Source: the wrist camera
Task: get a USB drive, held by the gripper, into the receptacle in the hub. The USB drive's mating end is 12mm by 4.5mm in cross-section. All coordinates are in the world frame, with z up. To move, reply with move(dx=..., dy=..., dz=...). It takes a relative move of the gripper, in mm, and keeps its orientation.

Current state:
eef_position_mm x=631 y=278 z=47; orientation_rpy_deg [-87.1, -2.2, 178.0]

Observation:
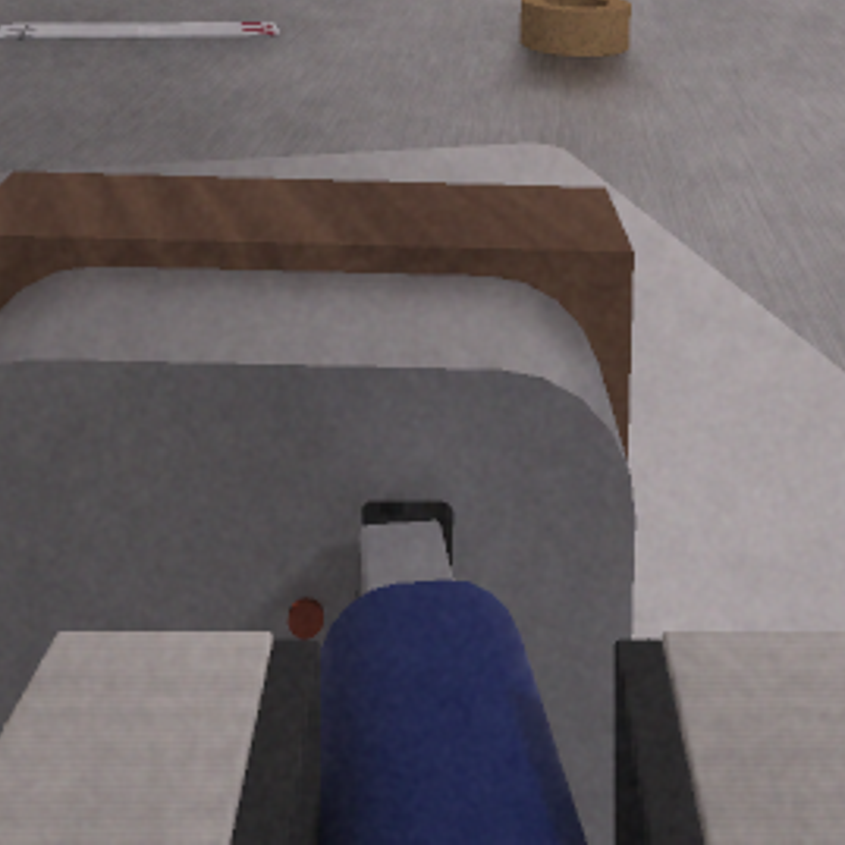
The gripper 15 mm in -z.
move(dx=0, dy=0, dz=-15)

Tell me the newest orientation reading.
[-87.1, -2.2, 178.0]
